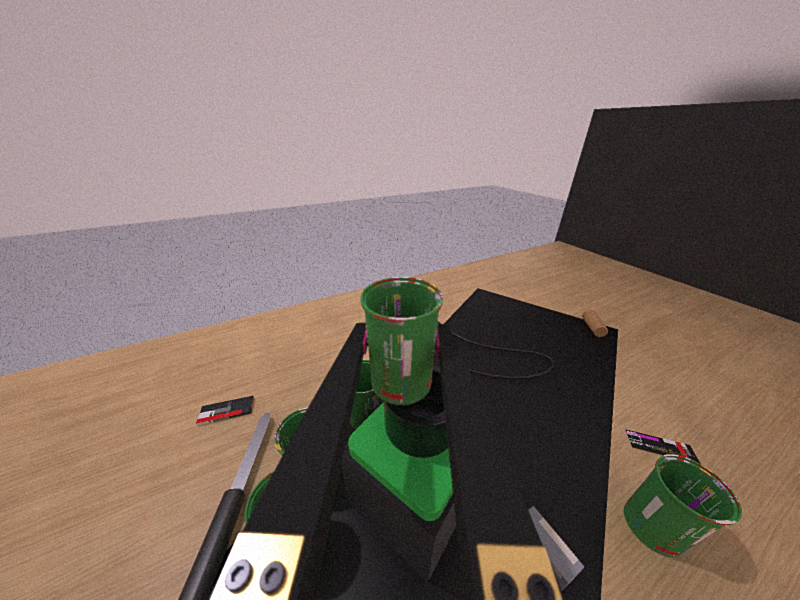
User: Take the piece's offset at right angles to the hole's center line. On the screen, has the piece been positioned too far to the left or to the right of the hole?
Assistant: It has been positioned too far to the left.
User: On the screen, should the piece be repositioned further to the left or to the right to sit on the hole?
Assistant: It should be repositioned further to the right.
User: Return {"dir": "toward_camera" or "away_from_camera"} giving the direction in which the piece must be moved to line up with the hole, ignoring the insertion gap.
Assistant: {"dir": "away_from_camera"}
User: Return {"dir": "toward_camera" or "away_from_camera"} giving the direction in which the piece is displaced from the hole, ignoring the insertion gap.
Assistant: {"dir": "toward_camera"}
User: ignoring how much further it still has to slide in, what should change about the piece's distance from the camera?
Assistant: make it farther
